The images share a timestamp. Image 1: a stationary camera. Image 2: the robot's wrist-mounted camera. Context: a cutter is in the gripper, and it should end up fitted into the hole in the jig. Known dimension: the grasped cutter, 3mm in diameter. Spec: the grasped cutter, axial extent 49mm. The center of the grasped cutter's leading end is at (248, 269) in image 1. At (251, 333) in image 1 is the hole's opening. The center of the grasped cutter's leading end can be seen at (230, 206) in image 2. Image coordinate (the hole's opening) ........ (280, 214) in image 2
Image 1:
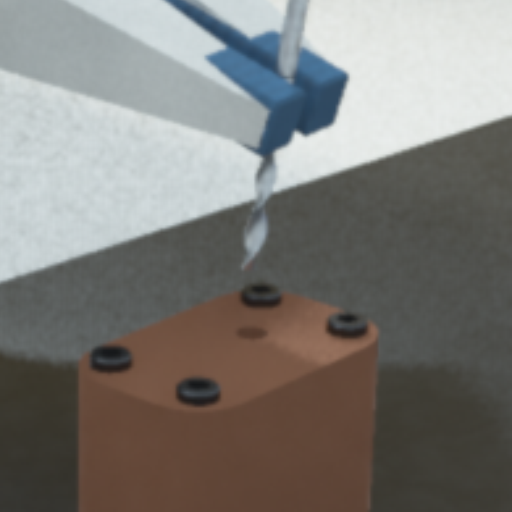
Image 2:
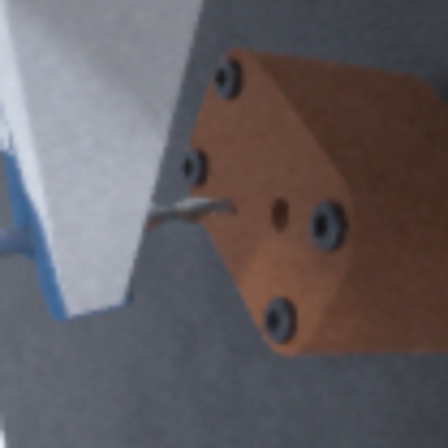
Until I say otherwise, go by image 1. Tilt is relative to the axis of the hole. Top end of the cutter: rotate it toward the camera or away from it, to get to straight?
Toward
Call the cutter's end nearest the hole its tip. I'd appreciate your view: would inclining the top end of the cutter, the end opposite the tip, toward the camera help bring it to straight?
Yes
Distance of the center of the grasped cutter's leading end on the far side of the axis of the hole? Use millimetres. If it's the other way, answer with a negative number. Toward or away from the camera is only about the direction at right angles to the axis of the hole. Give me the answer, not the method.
2.3
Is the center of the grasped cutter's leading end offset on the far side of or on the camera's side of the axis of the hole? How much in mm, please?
2.3 mm to the far side
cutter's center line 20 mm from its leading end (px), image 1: (274, 127)
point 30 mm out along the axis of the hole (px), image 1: (257, 127)
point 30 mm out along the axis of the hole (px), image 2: (57, 206)
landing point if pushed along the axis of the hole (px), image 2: (290, 209)
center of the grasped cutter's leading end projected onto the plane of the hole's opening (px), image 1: (246, 326)
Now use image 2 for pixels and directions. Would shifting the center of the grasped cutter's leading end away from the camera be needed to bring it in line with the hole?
yes
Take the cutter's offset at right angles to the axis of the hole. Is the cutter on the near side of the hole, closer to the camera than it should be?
Yes
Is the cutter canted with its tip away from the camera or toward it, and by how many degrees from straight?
Tip away from the camera, 13°
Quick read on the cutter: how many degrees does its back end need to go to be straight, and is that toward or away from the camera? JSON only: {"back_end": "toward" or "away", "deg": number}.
{"back_end": "away", "deg": 13}
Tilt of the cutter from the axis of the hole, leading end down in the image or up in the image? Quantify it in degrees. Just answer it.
8° up
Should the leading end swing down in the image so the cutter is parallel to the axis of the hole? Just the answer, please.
yes
